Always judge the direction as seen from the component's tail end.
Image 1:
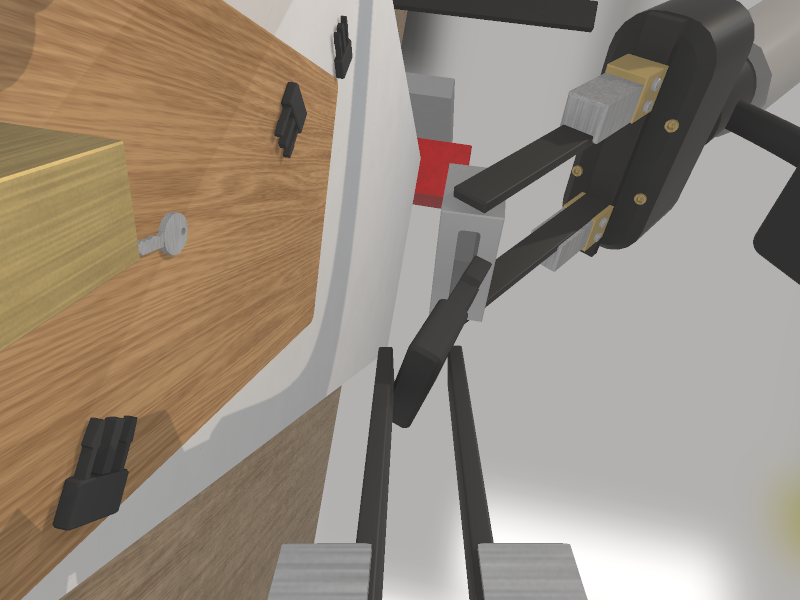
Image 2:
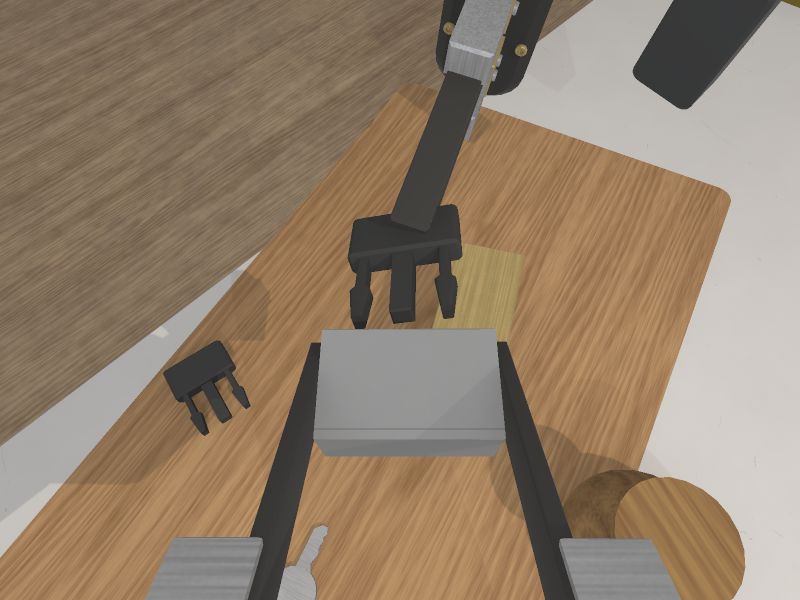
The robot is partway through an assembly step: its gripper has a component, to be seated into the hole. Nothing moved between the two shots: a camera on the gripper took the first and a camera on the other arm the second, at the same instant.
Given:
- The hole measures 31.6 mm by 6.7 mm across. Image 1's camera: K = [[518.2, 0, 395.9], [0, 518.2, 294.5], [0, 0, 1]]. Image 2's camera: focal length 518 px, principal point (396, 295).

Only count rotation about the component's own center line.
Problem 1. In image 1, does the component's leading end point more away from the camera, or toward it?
Away
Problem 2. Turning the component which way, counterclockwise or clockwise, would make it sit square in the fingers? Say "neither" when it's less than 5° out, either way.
Counterclockwise
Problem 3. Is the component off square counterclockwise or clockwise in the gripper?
Clockwise
